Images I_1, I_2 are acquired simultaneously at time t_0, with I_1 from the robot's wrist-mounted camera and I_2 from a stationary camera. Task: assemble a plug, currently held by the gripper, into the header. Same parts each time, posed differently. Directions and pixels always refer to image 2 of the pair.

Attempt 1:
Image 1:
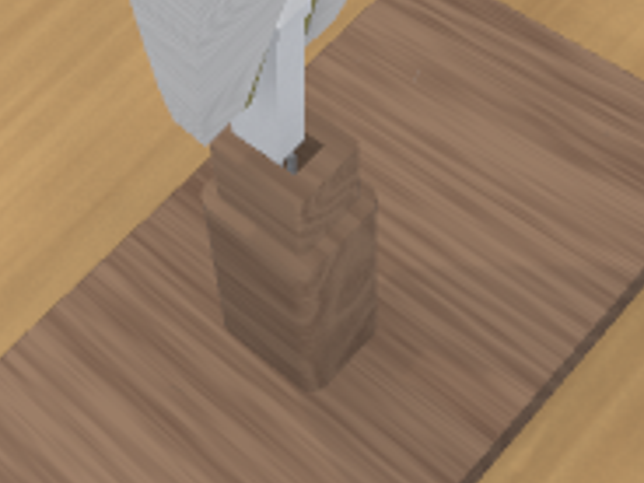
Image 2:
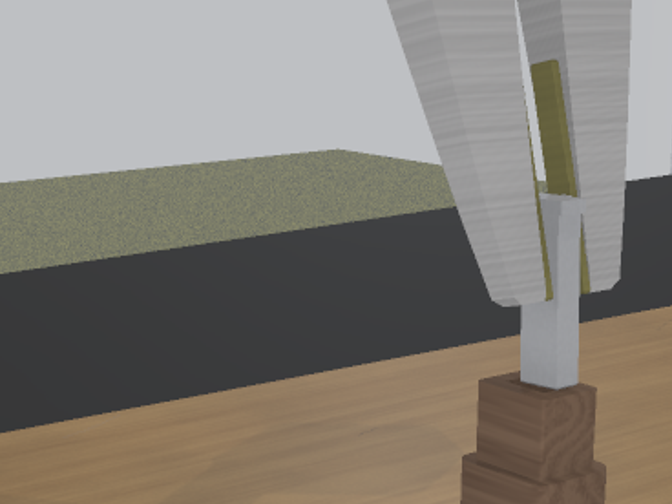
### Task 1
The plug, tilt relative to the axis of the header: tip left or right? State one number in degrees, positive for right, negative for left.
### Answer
1.9
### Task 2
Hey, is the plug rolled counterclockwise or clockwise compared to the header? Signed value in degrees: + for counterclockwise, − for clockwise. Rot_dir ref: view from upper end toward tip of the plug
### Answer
1.2
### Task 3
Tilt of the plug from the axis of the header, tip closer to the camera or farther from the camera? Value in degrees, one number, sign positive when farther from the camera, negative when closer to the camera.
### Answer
-1.7
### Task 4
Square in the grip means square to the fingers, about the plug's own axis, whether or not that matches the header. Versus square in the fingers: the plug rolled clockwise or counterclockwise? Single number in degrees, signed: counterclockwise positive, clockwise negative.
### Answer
0.0
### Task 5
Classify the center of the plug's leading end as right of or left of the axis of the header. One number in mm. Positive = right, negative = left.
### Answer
1.6
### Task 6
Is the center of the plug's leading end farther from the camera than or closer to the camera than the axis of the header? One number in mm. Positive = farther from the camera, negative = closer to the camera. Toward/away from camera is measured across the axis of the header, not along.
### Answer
-0.7
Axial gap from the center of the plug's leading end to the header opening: 0.3 mm

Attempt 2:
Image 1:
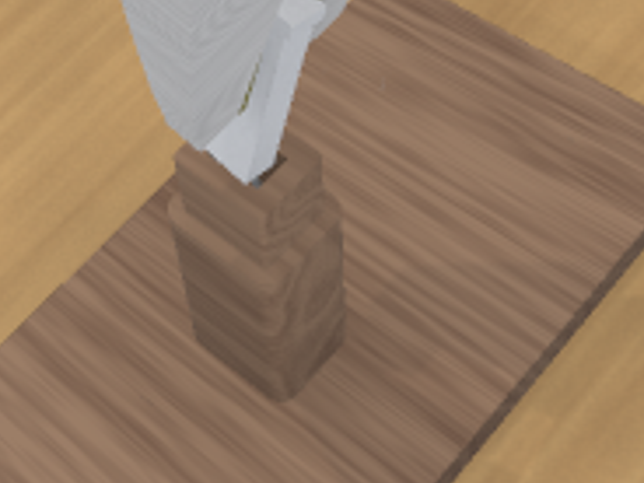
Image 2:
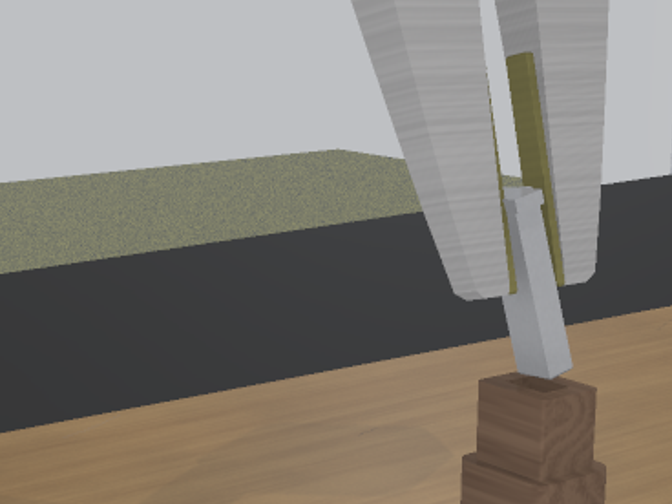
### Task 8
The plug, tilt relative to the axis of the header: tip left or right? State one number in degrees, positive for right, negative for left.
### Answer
13.6
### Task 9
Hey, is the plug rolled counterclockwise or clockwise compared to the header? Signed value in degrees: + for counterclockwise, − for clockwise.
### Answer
-3.9
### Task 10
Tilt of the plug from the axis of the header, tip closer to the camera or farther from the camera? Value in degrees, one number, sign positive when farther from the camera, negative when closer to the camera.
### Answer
4.8
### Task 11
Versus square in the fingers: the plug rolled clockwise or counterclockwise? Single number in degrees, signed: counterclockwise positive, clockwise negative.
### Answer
-4.7
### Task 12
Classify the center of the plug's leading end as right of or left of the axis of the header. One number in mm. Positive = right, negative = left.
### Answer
1.1
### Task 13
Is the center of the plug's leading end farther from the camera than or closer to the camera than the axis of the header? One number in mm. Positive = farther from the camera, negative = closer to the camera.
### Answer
1.1
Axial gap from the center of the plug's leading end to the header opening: 1.6 mm

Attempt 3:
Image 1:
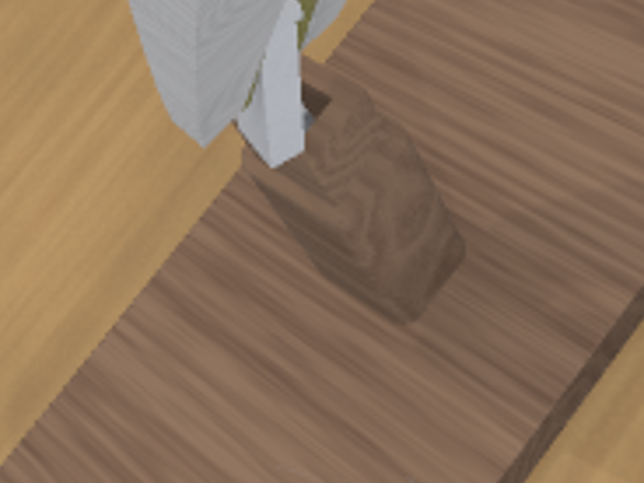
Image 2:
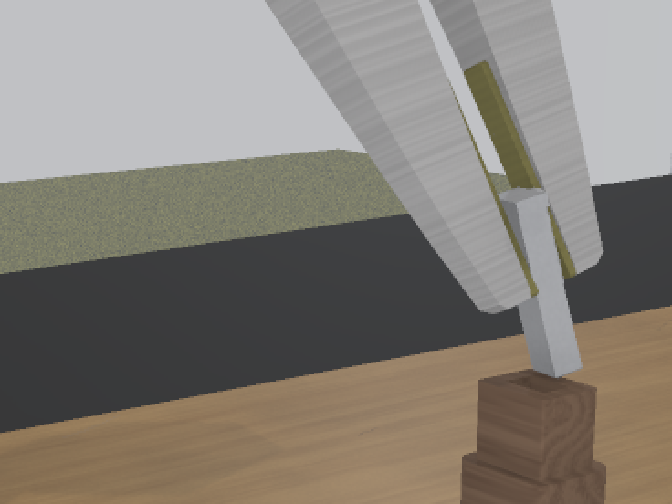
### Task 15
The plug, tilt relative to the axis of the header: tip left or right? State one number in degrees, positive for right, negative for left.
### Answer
15.0
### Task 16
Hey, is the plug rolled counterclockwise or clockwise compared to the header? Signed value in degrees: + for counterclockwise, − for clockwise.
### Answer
-16.2
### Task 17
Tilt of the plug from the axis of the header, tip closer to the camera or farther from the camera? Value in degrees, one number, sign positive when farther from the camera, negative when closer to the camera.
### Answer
4.2
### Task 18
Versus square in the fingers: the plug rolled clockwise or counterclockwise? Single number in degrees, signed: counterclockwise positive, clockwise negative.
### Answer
-17.0
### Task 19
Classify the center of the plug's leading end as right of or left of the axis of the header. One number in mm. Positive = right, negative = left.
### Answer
2.8
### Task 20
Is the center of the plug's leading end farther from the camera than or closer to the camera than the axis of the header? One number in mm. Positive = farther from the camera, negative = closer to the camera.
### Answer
5.0
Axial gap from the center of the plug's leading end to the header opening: 0.9 mm

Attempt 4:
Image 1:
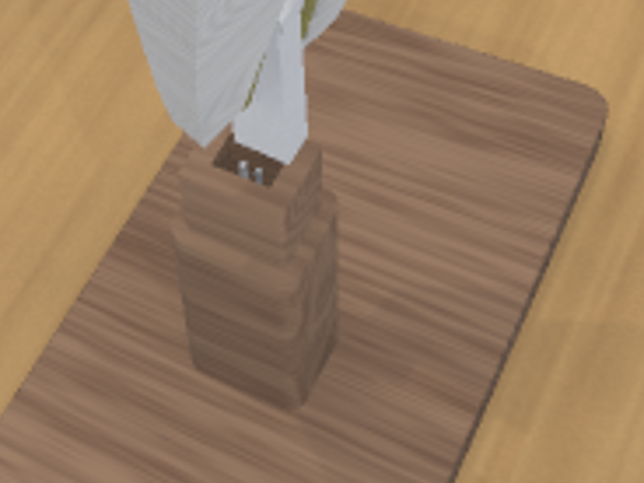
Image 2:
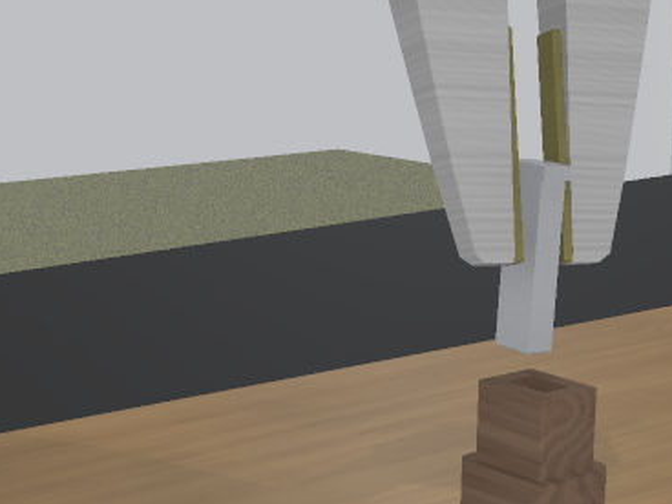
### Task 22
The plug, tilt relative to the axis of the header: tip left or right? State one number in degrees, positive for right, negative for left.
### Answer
-2.2
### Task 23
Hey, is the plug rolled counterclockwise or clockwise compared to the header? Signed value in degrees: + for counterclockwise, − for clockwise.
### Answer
-3.6
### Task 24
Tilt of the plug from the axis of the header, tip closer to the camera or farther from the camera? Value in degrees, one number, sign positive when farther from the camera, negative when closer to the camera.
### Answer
-2.3
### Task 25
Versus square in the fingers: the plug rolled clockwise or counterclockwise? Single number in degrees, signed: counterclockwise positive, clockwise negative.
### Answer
10.7
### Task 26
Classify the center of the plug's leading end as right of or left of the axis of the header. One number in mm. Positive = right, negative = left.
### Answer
-2.3
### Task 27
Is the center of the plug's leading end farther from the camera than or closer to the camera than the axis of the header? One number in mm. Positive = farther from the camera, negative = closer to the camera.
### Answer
1.4
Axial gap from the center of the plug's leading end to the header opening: 4.7 mm
